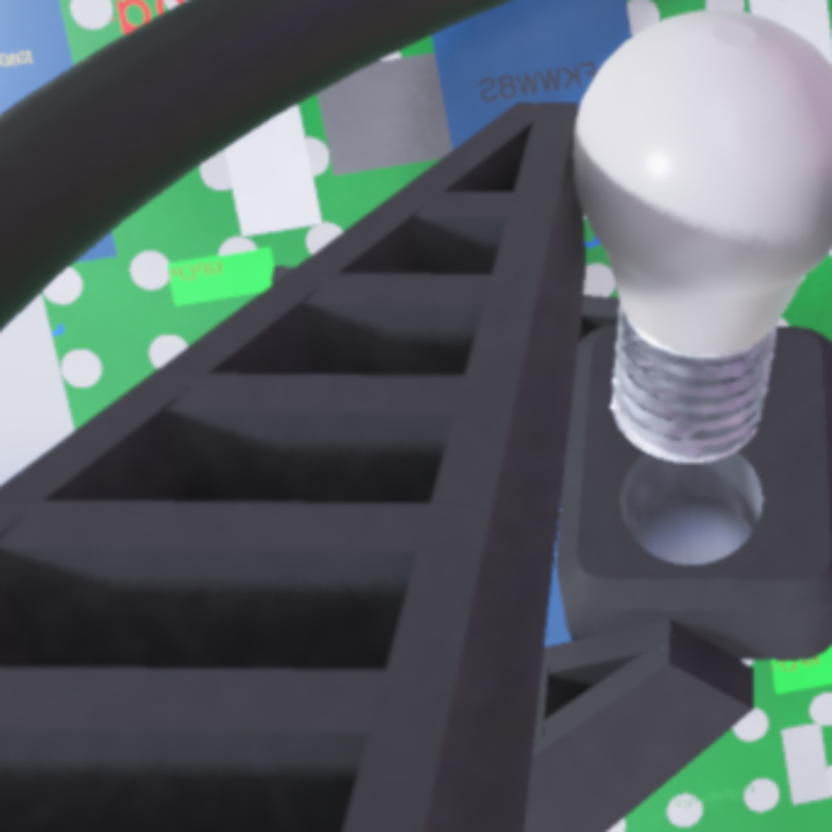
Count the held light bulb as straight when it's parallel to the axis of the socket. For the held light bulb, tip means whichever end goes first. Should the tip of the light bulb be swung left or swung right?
It should be swung right.
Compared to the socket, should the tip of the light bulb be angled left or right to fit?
Right.
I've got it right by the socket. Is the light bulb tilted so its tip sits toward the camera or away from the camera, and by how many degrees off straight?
Tip toward the camera, 12°
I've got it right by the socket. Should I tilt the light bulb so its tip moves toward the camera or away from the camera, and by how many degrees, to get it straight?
Tip away from the camera, 12°
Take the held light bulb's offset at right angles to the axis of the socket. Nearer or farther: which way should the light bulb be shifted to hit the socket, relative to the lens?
Farther
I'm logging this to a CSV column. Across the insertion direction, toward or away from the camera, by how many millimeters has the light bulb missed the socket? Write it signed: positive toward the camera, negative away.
5.8
